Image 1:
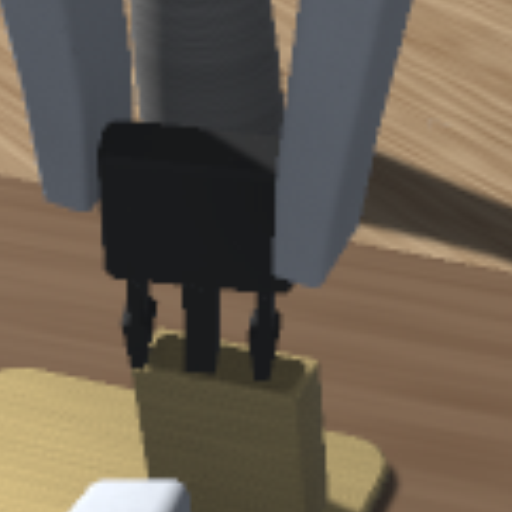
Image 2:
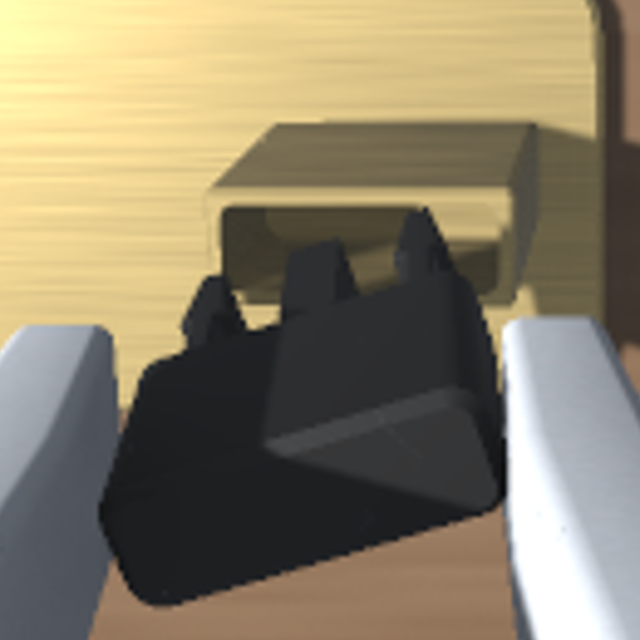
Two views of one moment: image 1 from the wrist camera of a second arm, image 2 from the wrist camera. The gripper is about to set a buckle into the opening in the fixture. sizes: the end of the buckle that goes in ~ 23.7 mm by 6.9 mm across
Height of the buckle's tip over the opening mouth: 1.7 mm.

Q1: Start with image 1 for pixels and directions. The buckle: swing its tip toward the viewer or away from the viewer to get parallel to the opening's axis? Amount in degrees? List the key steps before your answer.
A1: If it were straight, the buckle would be seen about 52° from end-on
It's seen about 44° from end-on
Its rear end leans 52 - 44 = 8° toward the viewer, so its tip points away from the viewer
Answer: Toward, 8°
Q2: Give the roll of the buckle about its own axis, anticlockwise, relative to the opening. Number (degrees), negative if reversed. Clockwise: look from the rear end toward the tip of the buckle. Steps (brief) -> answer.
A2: Across its tip, its midline runs from [133, 352] to [271, 365]
Matched to the opening, that would run from [139, 339] to [266, 379]
So it's rolled about 16° anticlockwise
Answer: 16
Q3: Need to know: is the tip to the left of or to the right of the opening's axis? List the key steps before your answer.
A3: Tip at [202, 359], opening at [224, 362]
Gap along the axis ≈ 1.7 mm
Pushed straight in, it lands at [203, 367]
Its miss has a component of 21.5 px to the left
Scale that way ≈ 6.47 px/mm
Offset = 21.5 / 6.47 = 3.3 mm
Answer: Left
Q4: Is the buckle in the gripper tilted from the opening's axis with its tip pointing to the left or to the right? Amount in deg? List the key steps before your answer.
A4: Tip at [202, 359]
30 mm back along its center line: [201, 213]
If it were straight, that would be at [182, 196]
The difference has a component of 16.5 px to the right
At about 7.02 px/mm, that's 16.5 / 7.02 = 2.4 mm
Its rear end leans asin(2.4 / 30) = 5° that way, so its tip points to the left
Answer: Left, 5°
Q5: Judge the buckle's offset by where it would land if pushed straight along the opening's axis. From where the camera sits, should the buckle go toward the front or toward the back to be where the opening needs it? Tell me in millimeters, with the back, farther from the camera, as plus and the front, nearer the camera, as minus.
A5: +0.7 mm
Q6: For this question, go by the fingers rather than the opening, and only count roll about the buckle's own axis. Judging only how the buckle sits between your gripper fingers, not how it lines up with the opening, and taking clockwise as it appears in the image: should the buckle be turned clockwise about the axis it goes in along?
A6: Yes
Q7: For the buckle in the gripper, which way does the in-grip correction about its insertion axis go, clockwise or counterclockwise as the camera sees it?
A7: clockwise
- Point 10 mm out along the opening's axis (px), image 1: [219, 311]
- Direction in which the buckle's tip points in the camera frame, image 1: [-0.13, 0.66, 0.74]
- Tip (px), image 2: [327, 277]
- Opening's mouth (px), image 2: [358, 249]
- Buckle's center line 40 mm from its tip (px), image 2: [304, 490]
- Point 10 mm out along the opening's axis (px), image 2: [338, 280]
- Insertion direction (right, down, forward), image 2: [0.15, -0.29, 0.95]
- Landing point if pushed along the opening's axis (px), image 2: [330, 272]
